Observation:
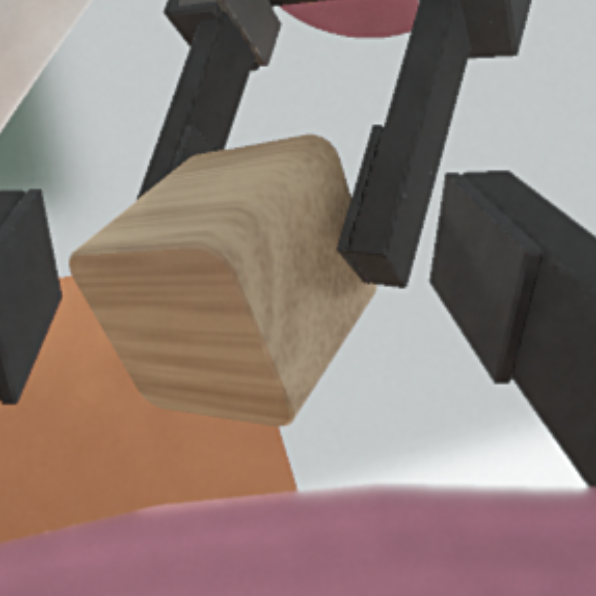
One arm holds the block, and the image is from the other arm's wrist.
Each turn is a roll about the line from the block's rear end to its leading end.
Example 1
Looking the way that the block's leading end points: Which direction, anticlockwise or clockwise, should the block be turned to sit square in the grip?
Anticlockwise
